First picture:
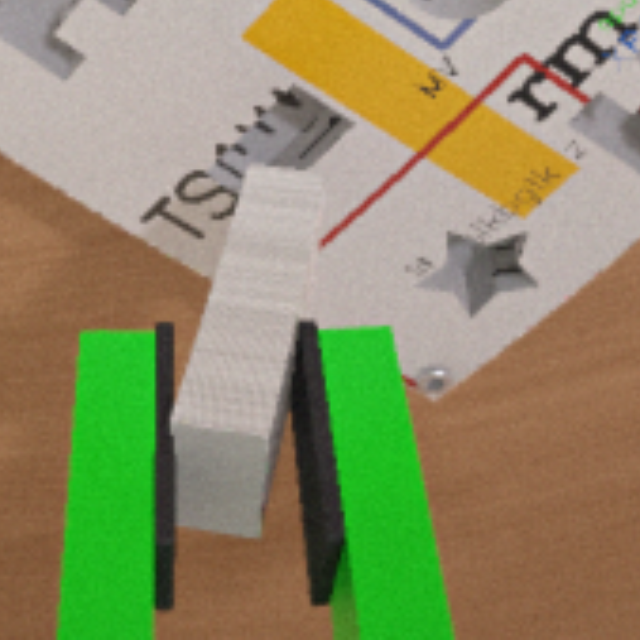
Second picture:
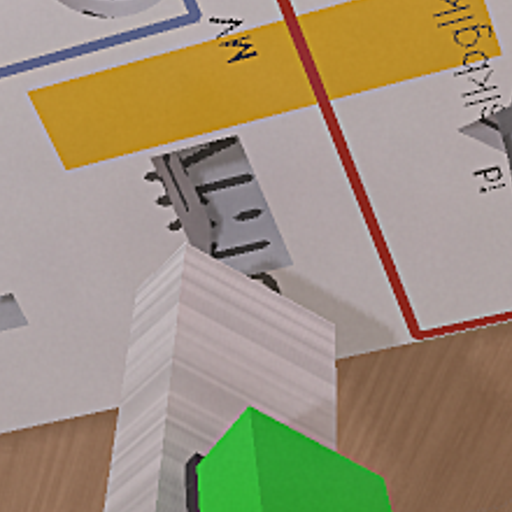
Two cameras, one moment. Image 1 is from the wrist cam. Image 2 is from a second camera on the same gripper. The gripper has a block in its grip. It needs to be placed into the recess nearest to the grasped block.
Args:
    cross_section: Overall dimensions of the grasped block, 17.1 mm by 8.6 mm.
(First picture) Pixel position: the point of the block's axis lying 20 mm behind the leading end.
(252, 349)
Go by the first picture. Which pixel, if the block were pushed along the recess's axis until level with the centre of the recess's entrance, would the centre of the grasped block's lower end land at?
(286, 154)
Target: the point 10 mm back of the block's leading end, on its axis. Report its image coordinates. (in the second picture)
(229, 401)
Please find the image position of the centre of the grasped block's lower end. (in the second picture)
(235, 306)
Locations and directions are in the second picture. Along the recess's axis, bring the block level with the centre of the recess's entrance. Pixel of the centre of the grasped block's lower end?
(234, 208)
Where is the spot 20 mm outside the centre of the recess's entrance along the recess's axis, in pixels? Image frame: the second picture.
(222, 366)
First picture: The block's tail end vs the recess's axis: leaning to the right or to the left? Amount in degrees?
7° left
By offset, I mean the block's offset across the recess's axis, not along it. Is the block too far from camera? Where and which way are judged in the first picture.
Yes
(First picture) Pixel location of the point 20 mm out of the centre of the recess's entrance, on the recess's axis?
(271, 258)
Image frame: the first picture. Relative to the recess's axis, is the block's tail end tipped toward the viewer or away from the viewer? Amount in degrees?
0°
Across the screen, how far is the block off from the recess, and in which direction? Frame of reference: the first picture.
1 mm to the right
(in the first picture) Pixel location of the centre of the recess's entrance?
(278, 149)
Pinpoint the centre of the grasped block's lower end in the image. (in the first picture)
(283, 224)
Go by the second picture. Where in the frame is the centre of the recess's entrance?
(223, 212)
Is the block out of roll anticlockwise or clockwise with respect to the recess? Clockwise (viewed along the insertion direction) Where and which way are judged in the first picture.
Anticlockwise
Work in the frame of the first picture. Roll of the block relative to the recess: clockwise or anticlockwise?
Anticlockwise
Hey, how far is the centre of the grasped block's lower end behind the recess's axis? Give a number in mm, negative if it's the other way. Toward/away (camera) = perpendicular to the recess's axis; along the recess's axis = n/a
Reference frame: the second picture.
0
